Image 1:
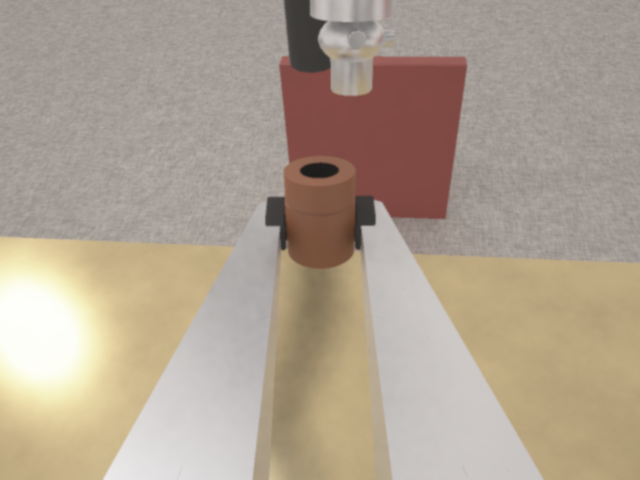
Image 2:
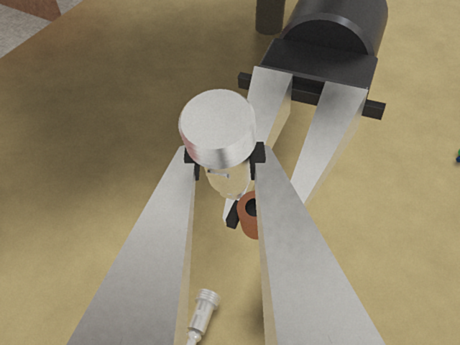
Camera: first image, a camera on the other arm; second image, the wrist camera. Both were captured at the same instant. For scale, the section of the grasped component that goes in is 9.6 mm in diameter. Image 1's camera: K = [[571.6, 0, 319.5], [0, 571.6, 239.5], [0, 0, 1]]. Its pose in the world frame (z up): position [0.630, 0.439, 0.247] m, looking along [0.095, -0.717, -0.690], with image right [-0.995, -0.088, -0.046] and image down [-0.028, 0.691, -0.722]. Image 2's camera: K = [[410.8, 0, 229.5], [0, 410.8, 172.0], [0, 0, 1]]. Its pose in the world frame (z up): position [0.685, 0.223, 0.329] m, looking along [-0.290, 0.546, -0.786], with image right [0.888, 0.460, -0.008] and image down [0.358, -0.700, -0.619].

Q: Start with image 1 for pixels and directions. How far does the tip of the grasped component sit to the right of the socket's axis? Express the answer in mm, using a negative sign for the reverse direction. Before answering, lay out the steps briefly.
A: Leading end at (351, 89), socket at (319, 170)
Gap along the axis ≈ 19.2 mm
Pushed straight in, it lands at (350, 165)
Its miss has a component of 31.3 px right
Scale that way ≈ 4.01 px/mm
Offset = 31.3 / 4.01 = 7.8 mm
Answer: 7.8
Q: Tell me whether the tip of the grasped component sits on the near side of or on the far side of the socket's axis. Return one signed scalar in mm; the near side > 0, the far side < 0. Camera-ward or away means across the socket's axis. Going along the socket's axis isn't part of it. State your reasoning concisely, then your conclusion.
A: Image 1: leading end at (351, 89), socket at (319, 170)
Image 2: leading end at (234, 190), socket at (255, 207)
Let g be the gap along the axis, d the offset away from image 1's camera, and s the offset to the right in image 1
s ≈ 7.8 mm
In image 1 it looks 18.5 mm out along the axis: 0.91 g + 0.41 d - 0.01 s = 18.5
In image 2 it looks 8.7 mm out along the axis: 0.38 g - 0.81 d + 0.45 s = 8.7
Solving: g = 19.2 mm, d = 2.6 mm
Answer: -2.6
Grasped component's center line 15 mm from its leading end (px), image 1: (352, 22)
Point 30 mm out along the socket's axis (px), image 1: (316, 45)
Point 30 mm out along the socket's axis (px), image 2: (250, 180)
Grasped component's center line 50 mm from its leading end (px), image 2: (218, 129)
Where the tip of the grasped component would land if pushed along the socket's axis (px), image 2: (238, 206)
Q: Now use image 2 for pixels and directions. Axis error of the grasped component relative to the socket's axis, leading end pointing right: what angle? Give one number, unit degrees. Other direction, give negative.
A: 0
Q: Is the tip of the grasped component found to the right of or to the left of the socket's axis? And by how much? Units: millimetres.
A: Left, 8.0 mm
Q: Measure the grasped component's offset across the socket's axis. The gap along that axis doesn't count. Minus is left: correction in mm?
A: 8.0 mm
